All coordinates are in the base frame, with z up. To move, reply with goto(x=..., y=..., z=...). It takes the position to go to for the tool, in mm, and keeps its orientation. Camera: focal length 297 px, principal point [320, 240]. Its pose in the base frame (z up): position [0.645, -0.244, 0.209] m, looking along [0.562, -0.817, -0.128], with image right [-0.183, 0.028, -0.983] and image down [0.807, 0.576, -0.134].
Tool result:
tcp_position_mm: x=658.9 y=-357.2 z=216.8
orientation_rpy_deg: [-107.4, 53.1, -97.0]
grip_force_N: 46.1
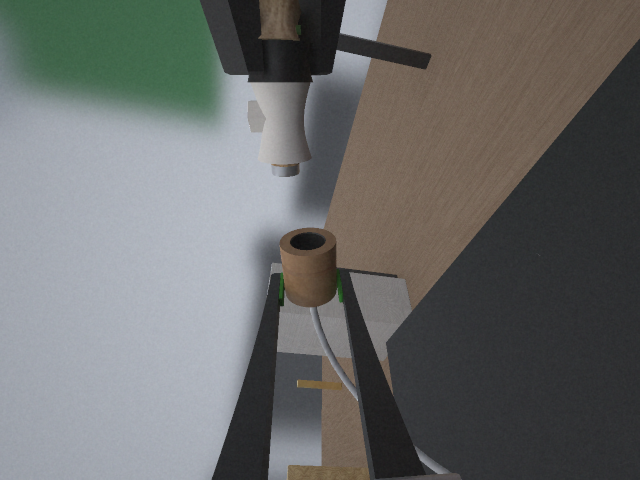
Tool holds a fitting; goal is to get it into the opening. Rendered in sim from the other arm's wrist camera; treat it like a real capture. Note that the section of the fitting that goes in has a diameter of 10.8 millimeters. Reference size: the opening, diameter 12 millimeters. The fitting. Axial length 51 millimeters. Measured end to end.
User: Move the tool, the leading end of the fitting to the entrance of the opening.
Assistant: goto(x=673.2, y=-334.6, z=205.8)
